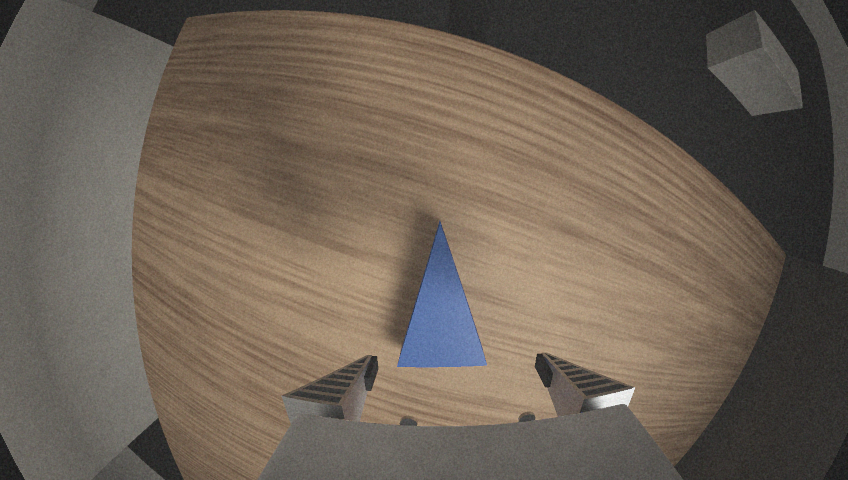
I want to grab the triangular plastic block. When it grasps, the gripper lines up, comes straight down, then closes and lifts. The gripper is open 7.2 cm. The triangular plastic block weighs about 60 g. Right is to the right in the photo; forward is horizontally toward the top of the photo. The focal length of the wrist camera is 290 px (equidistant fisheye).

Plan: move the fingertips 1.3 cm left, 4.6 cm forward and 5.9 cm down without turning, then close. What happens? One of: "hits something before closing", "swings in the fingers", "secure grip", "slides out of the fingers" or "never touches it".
secure grip
